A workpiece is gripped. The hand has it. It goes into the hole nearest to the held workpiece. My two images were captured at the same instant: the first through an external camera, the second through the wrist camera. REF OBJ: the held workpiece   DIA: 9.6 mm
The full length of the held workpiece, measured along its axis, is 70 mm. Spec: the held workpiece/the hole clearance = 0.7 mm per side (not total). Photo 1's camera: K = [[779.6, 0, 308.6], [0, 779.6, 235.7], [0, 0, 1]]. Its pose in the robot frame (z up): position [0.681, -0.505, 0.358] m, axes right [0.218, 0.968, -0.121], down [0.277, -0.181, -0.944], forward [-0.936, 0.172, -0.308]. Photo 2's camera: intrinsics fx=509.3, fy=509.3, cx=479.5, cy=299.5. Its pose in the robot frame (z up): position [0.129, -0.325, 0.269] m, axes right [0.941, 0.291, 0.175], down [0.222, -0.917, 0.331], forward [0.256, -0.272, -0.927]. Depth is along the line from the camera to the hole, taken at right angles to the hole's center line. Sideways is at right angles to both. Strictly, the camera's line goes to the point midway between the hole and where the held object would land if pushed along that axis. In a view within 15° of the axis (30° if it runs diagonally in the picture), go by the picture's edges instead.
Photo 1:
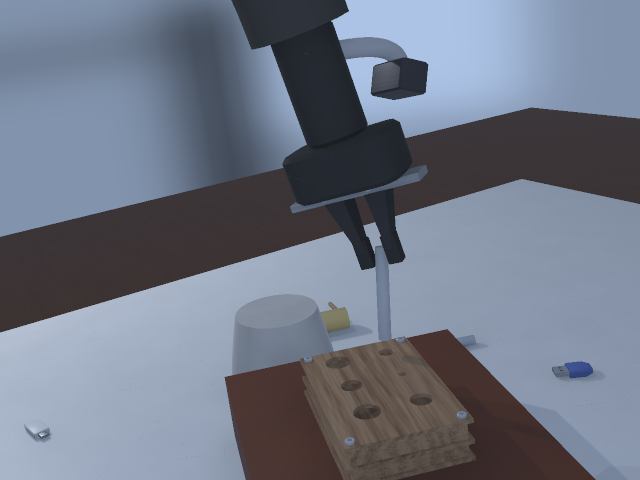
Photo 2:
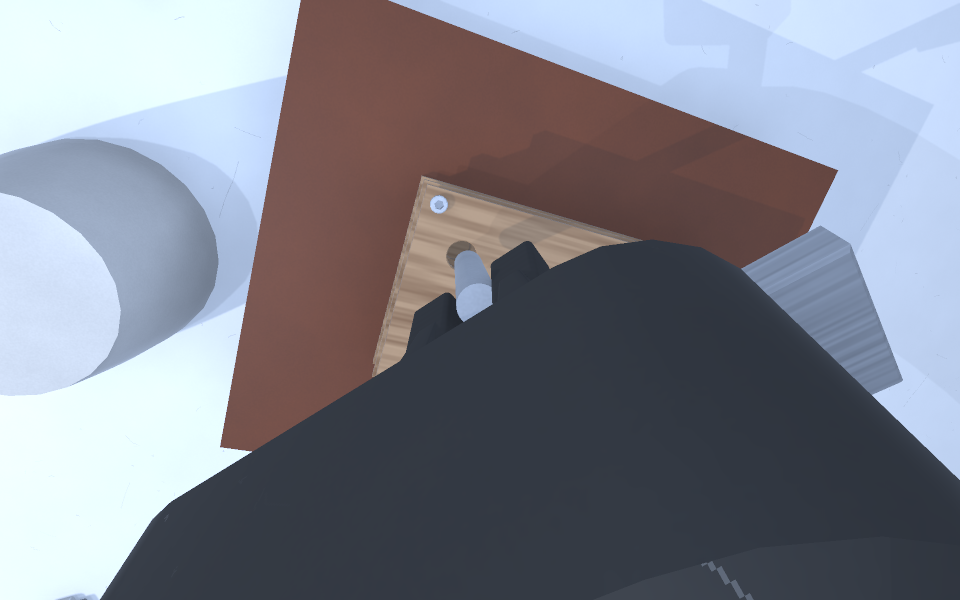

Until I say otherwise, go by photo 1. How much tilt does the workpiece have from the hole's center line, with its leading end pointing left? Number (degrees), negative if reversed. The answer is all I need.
3

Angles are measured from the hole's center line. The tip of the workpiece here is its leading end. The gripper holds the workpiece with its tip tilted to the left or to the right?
The tip is tilted to the left.

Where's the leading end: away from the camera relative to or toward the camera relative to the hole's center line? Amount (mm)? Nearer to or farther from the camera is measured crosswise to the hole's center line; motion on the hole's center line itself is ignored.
toward, 0.5 mm

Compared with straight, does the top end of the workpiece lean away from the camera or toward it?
away

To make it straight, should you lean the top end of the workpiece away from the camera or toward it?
toward

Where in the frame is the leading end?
[385, 339]

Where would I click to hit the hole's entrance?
[386, 352]

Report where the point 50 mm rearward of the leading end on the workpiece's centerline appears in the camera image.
[382, 273]

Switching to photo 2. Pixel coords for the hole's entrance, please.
[462, 256]

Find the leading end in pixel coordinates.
[468, 264]

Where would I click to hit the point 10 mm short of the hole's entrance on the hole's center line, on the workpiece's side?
[466, 263]

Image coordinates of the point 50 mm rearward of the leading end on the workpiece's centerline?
[474, 289]

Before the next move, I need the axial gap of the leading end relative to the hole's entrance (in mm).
11.1 mm

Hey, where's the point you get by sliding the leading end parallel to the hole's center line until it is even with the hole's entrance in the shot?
[463, 256]

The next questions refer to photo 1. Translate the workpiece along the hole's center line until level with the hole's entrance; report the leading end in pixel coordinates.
[386, 352]

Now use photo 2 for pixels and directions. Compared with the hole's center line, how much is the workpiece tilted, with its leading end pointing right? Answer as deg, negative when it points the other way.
2

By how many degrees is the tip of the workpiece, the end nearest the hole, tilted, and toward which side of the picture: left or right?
2° to the right
